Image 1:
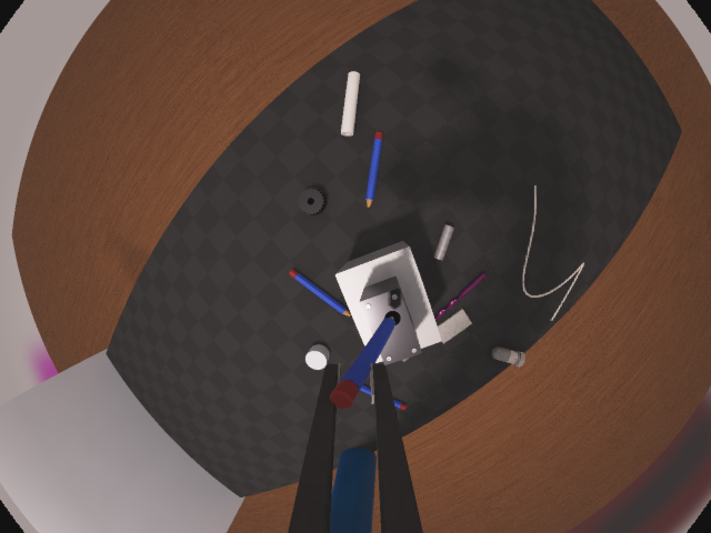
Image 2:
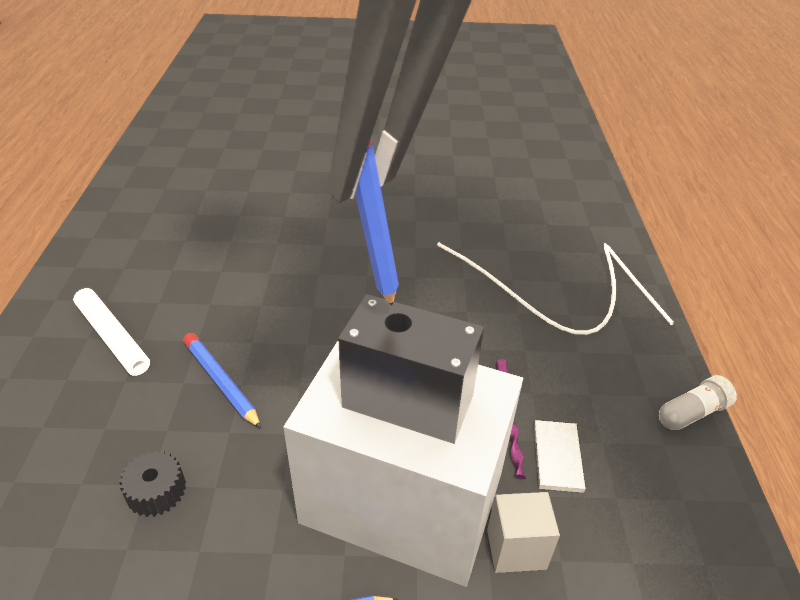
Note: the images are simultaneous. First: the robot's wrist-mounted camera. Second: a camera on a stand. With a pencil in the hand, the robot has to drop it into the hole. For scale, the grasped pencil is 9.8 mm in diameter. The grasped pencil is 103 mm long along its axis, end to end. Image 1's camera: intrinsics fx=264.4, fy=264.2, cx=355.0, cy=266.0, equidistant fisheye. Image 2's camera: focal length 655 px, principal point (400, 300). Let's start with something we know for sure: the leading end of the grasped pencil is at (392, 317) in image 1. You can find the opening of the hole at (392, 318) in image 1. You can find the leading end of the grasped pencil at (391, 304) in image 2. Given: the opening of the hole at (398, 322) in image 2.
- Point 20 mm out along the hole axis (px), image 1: (393, 328)
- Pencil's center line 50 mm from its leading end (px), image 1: (375, 346)
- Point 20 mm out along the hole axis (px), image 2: (399, 290)
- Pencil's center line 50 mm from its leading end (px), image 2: (375, 229)
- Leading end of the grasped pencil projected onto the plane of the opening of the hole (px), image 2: (391, 318)
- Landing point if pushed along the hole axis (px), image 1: (392, 313)
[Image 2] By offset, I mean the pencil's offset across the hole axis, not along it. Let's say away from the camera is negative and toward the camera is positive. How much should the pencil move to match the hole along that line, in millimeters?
+2.6 mm
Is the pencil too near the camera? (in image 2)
No
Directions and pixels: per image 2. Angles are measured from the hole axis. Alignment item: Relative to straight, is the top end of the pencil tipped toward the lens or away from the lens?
The top end is tipped 10.5° toward the lens.
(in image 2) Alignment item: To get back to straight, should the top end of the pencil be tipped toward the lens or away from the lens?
The top end should be tipped 10.5° away from the lens.
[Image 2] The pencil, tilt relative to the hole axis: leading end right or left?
Right
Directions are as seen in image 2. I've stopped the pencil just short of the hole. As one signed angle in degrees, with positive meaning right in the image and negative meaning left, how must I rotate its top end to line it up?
7.9°
